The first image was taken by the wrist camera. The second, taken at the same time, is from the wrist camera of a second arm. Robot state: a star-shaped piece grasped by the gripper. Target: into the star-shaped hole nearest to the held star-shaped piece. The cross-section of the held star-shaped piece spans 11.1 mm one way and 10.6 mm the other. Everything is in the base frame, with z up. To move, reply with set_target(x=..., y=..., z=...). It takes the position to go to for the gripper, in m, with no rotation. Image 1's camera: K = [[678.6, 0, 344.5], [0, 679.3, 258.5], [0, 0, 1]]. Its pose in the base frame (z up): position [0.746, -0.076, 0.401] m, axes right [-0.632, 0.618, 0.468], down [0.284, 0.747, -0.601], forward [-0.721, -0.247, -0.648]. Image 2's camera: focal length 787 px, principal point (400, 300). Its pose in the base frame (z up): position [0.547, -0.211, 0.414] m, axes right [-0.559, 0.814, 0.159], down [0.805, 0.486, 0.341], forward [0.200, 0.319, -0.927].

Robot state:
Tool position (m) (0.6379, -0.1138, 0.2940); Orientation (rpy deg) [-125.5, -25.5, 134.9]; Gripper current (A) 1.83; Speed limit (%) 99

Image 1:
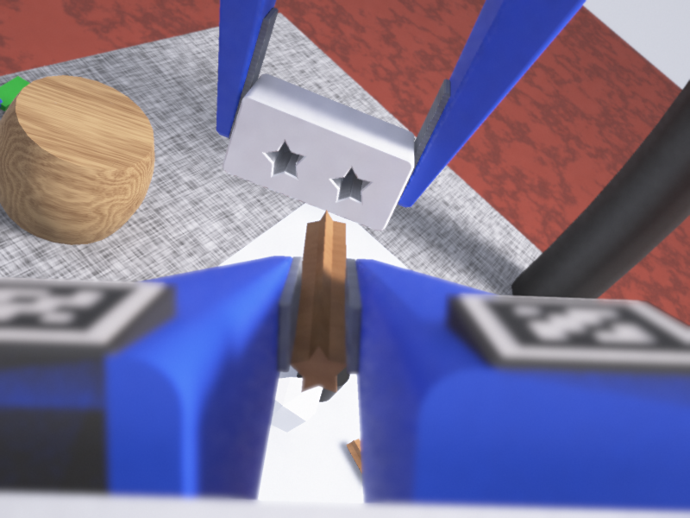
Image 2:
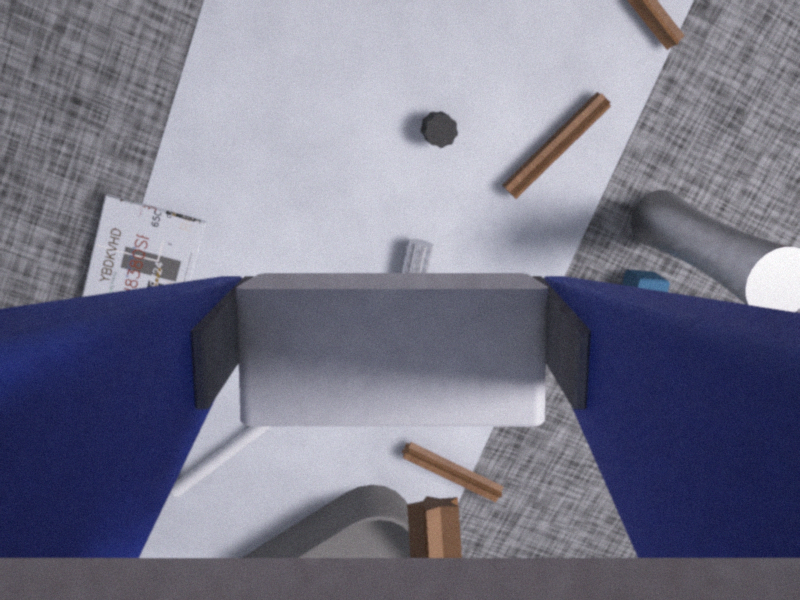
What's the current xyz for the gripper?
(0.6379, -0.1138, 0.2940)
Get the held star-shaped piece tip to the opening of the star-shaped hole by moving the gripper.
set_target(x=0.6174, y=-0.1240, z=0.2944)
